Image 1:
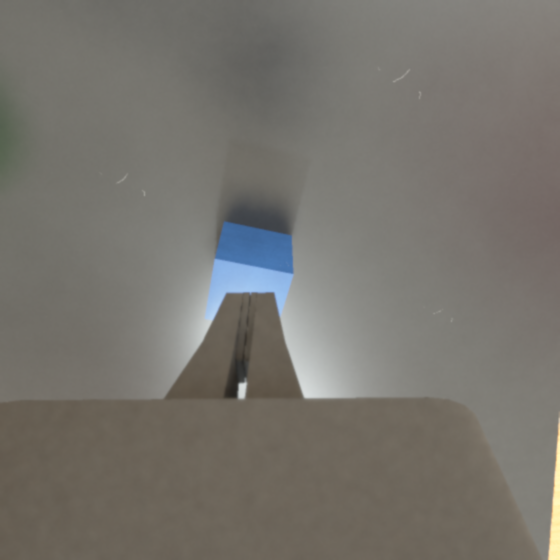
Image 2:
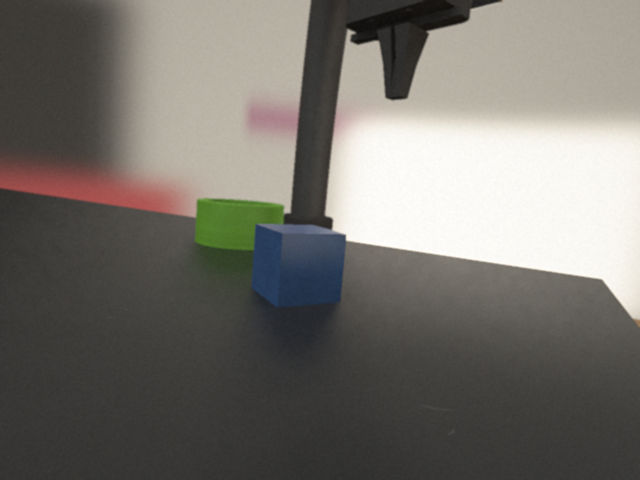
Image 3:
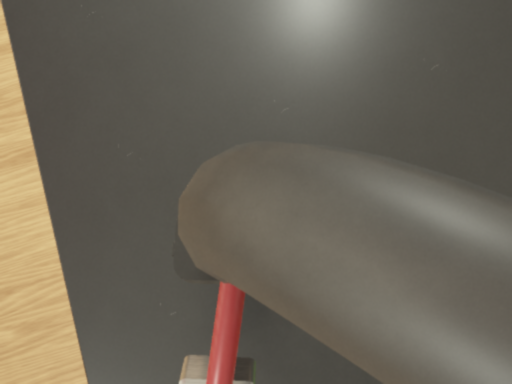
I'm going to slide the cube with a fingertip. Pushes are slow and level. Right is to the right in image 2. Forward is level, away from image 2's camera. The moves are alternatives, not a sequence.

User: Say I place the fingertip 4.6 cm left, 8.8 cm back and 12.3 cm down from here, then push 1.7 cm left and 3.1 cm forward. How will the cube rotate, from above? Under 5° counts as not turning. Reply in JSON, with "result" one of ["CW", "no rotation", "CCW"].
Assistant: {"result": "CW"}

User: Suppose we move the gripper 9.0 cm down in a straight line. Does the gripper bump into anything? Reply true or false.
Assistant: false

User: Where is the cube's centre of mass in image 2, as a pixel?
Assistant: (297, 262)
